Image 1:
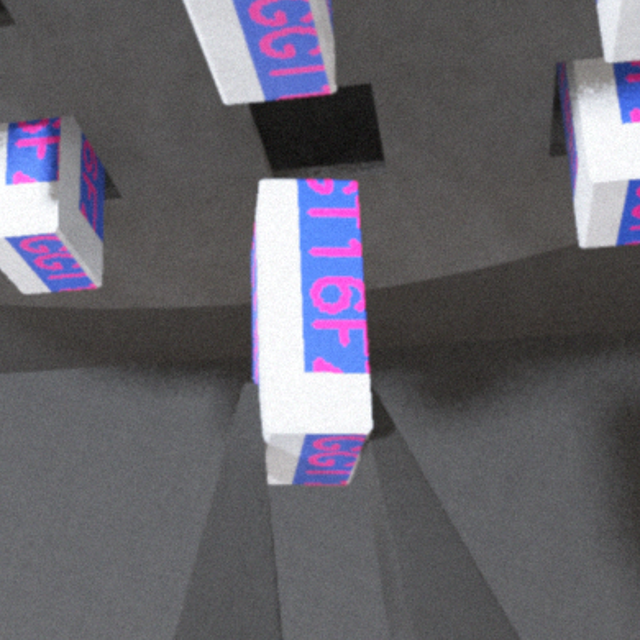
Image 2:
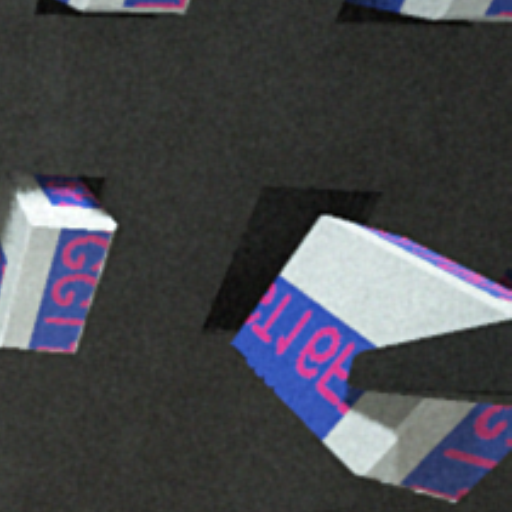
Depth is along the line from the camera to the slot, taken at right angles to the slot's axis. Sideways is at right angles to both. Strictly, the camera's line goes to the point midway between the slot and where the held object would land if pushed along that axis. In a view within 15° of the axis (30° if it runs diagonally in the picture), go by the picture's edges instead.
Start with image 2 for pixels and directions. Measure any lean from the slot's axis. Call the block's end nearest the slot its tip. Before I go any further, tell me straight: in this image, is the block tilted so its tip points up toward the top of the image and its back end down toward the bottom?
No

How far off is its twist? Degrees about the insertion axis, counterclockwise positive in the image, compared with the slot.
-13

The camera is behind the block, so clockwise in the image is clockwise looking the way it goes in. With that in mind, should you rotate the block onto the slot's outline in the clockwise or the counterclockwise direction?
Rotate it in the counterclockwise direction.

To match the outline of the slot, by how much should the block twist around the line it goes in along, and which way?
Anticlockwise, 13°.

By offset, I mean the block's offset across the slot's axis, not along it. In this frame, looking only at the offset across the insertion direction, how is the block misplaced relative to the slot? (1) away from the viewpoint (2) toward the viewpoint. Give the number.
2

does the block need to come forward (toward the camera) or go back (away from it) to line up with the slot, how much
back, 3 mm
